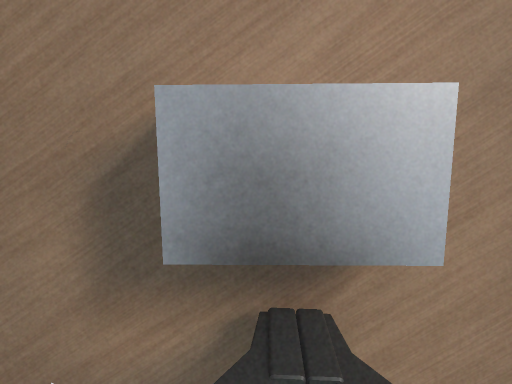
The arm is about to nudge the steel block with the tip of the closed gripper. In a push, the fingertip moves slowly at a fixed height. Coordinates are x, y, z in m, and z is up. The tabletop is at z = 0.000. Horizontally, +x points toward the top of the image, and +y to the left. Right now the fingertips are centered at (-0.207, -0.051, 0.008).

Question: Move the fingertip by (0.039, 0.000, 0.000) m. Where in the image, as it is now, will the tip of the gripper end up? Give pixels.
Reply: (297, 210)

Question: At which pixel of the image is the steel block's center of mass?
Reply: (298, 171)

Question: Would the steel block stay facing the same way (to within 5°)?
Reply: Yes.

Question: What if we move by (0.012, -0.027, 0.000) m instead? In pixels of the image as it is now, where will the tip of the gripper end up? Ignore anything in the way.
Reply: (388, 303)

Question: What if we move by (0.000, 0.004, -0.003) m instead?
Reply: (279, 335)

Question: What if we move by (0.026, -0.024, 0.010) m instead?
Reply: (391, 270)
